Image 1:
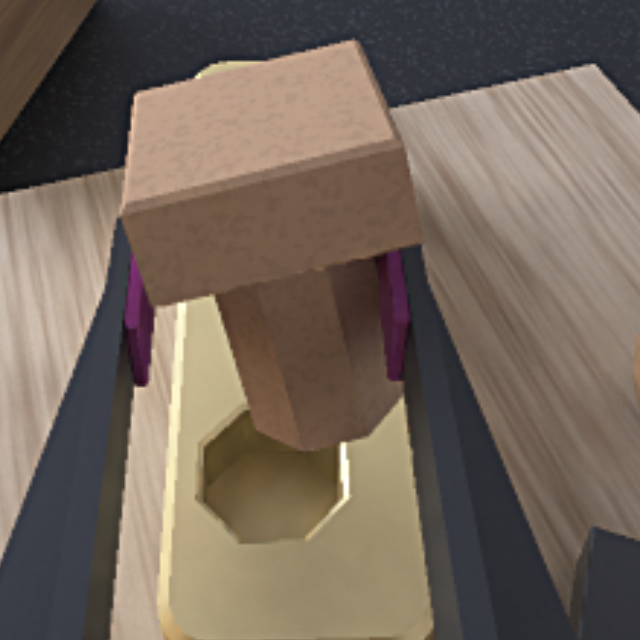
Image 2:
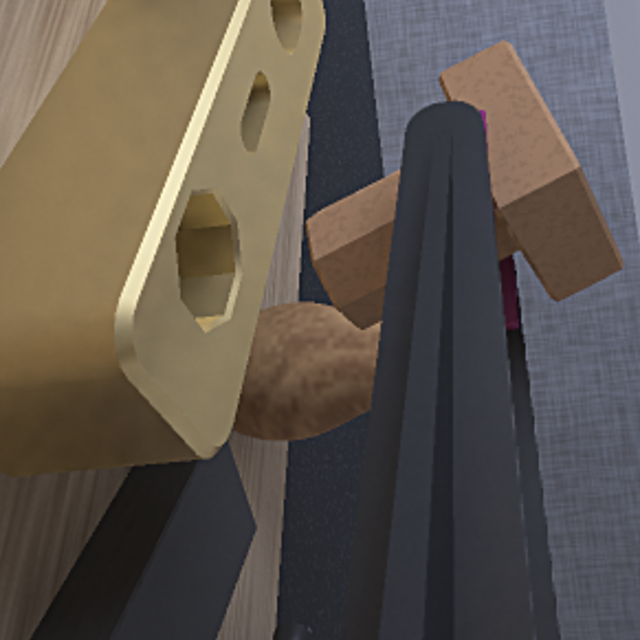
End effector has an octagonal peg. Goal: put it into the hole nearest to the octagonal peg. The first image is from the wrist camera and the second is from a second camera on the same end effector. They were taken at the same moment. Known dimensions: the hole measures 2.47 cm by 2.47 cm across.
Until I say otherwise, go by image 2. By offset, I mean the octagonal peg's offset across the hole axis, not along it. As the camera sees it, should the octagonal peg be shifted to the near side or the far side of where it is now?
the near side
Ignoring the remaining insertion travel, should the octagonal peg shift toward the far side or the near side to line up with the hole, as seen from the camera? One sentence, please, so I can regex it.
It should shift toward the near side.
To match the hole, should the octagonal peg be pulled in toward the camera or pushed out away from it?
Pulled in
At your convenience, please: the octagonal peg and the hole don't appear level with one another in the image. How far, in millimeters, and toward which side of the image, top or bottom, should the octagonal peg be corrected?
Toward the top, 5.6 mm
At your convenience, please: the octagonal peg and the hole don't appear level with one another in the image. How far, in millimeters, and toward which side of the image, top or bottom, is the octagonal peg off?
Toward the bottom, 5.6 mm
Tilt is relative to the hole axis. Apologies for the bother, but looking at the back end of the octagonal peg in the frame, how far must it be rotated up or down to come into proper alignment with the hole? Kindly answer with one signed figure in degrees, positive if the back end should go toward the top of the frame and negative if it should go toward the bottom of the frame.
-20°
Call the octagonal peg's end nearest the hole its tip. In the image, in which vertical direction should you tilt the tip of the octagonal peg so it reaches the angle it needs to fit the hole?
Up
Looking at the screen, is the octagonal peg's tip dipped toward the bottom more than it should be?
Yes
